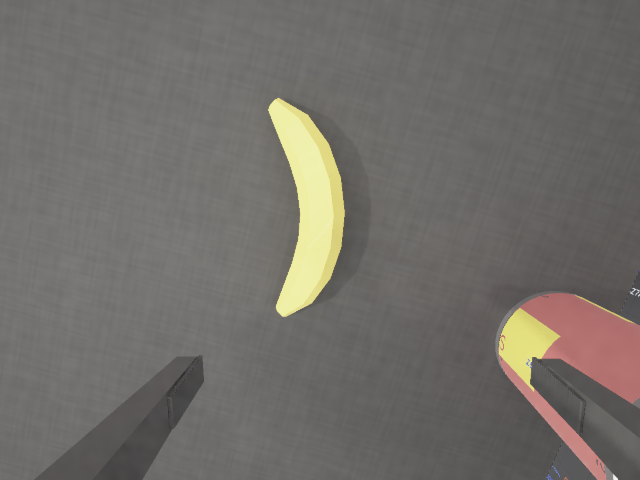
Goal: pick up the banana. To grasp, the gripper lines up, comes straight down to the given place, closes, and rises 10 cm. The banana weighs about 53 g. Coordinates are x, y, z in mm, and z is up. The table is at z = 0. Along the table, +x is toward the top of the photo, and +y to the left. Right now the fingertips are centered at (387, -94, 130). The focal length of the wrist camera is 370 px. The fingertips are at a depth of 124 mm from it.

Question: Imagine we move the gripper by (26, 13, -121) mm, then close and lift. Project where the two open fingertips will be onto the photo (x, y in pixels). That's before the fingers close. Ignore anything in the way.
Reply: (246, 236) and (414, 235)

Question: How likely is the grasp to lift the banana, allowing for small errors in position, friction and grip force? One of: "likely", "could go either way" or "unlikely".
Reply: likely

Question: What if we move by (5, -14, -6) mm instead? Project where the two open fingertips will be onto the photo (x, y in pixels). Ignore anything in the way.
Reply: (248, 347) and (565, 348)

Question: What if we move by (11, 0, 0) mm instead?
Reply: (201, 336) and (533, 337)
